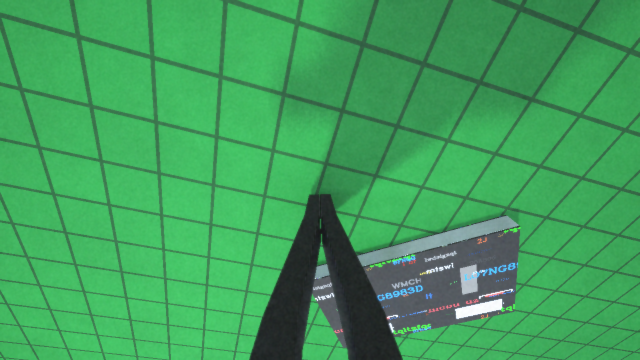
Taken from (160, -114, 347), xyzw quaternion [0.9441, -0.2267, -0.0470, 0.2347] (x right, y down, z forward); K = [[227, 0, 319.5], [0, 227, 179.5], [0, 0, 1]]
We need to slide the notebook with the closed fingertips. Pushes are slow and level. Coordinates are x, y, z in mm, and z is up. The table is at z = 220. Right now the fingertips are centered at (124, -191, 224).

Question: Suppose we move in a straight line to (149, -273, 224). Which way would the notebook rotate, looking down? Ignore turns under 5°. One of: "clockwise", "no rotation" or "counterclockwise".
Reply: no rotation
